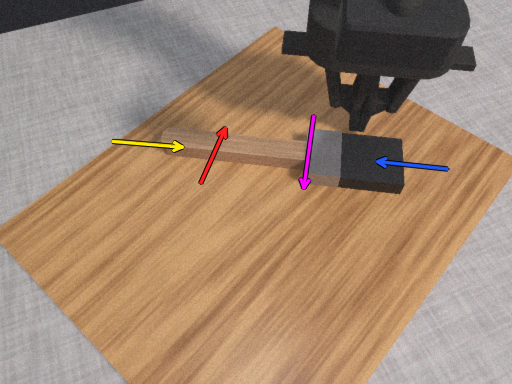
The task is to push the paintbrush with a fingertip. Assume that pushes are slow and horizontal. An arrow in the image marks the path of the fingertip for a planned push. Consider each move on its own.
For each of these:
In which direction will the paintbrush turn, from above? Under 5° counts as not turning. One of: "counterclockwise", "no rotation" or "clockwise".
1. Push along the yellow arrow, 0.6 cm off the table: no rotation
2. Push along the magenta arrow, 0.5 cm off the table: clockwise
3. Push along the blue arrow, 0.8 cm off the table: no rotation
